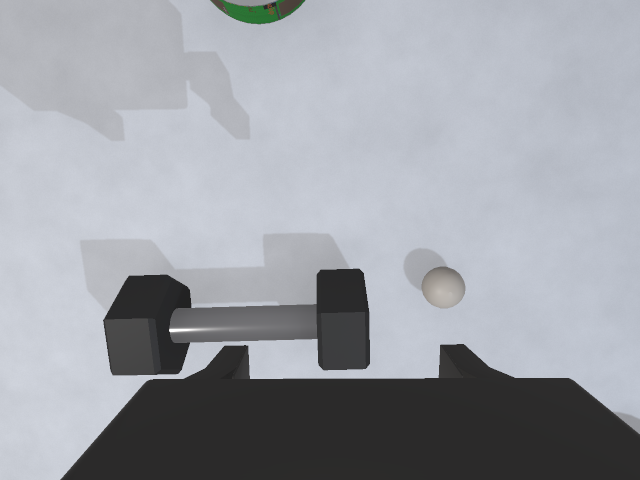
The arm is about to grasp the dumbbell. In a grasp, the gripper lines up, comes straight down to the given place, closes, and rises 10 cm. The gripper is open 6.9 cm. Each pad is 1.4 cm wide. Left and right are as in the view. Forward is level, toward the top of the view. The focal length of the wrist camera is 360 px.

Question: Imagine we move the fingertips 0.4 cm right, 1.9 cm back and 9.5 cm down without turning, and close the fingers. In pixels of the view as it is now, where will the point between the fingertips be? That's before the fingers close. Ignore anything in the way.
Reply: (342, 314)

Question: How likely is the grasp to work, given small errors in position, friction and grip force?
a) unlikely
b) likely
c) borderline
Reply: a

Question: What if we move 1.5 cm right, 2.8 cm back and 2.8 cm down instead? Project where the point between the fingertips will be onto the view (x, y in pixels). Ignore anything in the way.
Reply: (373, 388)

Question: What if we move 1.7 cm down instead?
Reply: (341, 341)

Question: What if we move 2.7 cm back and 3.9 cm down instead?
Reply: (338, 373)

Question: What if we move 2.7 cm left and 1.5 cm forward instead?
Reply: (267, 322)
